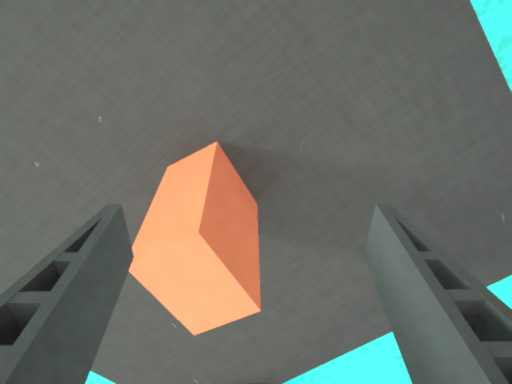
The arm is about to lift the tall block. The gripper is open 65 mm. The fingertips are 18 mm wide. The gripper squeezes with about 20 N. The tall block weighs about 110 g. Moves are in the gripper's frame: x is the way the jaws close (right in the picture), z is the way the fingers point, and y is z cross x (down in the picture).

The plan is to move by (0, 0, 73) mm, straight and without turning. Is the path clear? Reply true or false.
true
